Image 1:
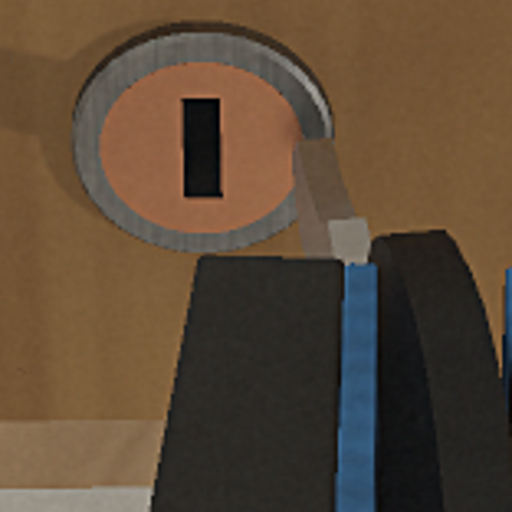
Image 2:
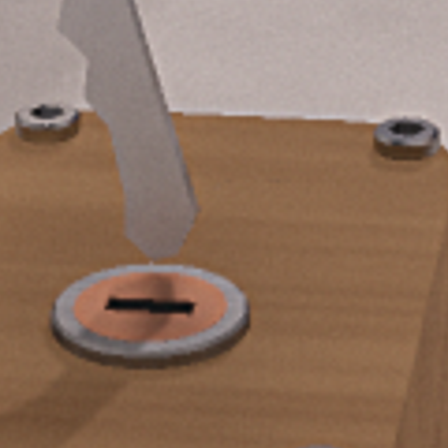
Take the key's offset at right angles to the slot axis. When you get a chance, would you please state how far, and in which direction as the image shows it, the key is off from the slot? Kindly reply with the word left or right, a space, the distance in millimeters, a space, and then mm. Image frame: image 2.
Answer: right 1.6 mm
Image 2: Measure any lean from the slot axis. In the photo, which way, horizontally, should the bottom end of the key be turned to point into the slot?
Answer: Left
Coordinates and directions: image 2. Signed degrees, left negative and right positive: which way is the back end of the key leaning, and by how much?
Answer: -15.6°
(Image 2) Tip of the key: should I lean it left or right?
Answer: Left.
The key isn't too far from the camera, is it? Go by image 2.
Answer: Yes, it is.
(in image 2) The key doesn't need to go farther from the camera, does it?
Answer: No, it doesn't.
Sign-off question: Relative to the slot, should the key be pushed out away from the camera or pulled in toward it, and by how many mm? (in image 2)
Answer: In toward the camera, 7.1 mm
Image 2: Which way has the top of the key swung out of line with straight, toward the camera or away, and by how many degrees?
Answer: Away from the camera, 10.9°
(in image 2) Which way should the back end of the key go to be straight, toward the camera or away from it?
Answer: Toward the camera, by 10.9°.
